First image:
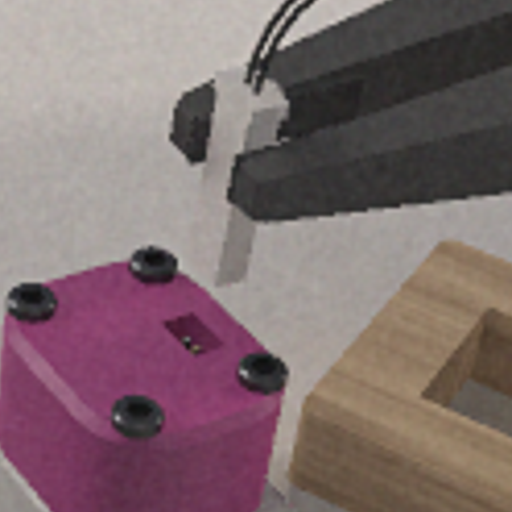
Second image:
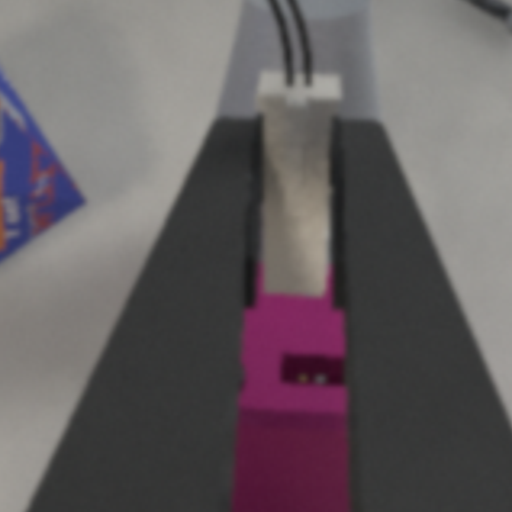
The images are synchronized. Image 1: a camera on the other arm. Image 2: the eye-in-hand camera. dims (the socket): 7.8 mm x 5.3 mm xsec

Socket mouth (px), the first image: (193, 334)
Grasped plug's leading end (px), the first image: (215, 269)
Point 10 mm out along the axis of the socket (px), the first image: (203, 272)
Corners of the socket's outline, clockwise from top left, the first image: (160, 322), (193, 312), (226, 345), (193, 356)
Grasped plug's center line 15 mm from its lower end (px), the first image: (235, 170)
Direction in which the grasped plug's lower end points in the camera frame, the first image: [-0.12, 0.72, 0.69]
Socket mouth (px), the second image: (312, 369)
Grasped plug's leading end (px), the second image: (295, 283)
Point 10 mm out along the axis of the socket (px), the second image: (317, 305)
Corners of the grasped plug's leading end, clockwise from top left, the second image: (267, 269), (326, 273), (323, 298), (263, 294)
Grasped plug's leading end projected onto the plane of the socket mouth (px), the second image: (289, 365)
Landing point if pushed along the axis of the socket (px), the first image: (202, 347)

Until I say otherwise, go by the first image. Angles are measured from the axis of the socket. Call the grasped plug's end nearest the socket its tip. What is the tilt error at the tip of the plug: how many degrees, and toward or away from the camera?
2° away from the camera

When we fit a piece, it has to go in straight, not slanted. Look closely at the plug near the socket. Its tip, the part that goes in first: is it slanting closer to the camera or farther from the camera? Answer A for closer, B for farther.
B

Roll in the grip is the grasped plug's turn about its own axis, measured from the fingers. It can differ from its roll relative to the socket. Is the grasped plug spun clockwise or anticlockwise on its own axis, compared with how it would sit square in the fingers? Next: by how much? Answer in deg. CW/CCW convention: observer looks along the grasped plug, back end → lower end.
5° clockwise

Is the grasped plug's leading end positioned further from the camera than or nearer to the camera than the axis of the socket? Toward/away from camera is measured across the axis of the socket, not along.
Nearer

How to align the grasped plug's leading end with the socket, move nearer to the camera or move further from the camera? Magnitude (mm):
2.5 mm further

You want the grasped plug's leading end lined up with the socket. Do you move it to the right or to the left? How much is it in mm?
1.4 mm left

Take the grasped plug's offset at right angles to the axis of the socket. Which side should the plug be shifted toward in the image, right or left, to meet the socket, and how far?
Left, 1.4 mm
